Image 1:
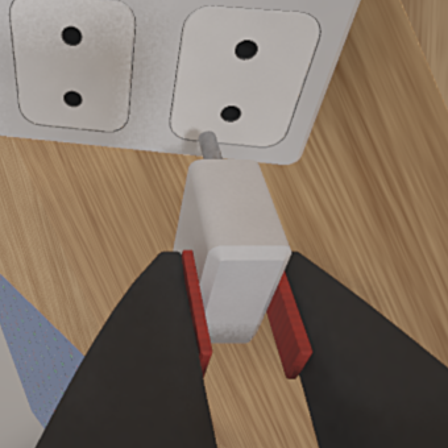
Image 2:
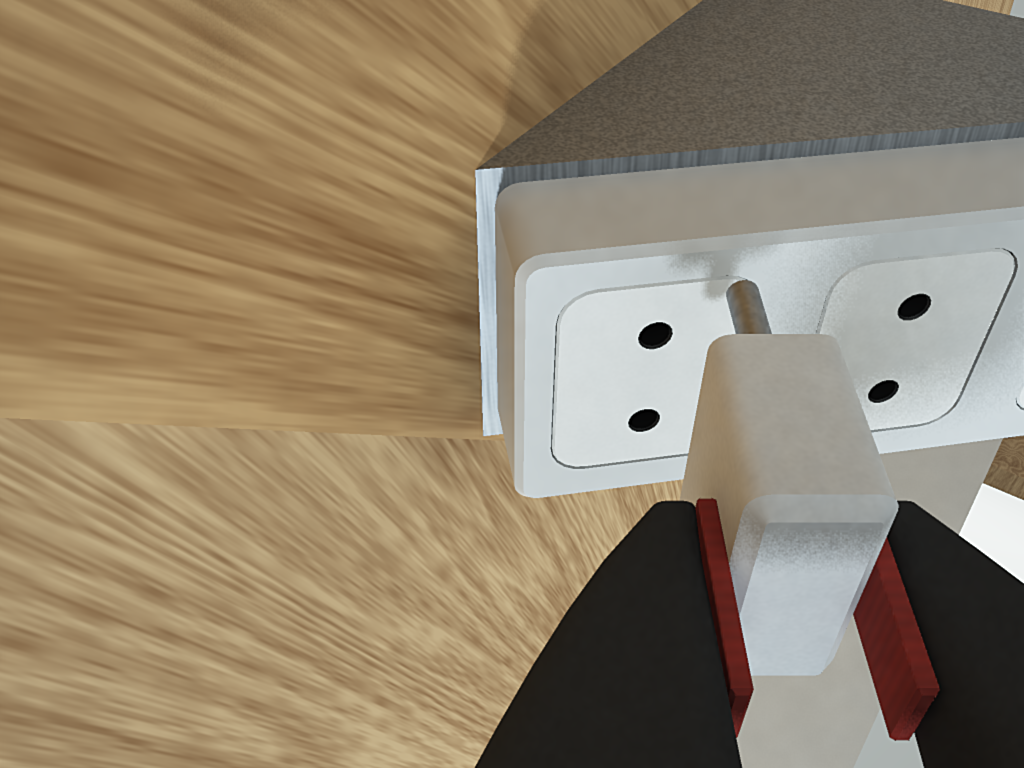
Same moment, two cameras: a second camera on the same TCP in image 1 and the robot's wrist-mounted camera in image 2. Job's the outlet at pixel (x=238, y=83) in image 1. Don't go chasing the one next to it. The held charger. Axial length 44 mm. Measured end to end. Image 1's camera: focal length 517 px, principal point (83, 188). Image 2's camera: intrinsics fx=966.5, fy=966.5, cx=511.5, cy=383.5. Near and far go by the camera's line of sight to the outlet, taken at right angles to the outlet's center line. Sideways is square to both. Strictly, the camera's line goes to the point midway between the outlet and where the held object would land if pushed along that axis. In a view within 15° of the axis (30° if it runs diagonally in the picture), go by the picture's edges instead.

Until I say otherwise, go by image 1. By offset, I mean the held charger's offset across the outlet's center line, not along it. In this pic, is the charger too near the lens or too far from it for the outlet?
Too far
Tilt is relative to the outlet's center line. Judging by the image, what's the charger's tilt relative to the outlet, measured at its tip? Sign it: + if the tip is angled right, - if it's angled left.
-9.3°
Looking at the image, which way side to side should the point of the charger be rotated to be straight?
Right
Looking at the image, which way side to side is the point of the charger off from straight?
Left
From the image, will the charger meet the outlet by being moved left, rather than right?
No
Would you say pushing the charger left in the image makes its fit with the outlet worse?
Yes
